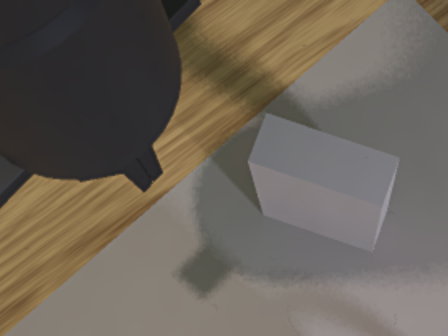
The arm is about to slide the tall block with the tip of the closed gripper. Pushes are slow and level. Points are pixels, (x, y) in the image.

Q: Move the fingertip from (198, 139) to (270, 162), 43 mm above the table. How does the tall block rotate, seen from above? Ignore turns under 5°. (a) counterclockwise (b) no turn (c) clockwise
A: b
